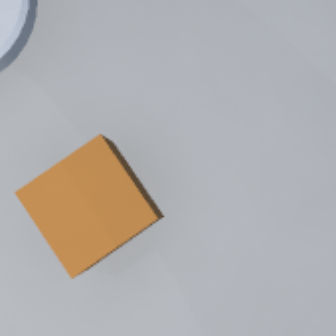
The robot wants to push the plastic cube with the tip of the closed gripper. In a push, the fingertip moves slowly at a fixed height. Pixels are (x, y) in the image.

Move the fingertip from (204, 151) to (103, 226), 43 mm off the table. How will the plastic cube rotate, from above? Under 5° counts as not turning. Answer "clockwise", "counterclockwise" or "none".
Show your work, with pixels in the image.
In the image, it goes mostly left.
The center of mass is at (94, 205). Projected to the push's height, it's at (87, 205).
The push's line passes below the center of mass.
Pushing left, below the center of mass, turns it clockwise.
Answer: clockwise
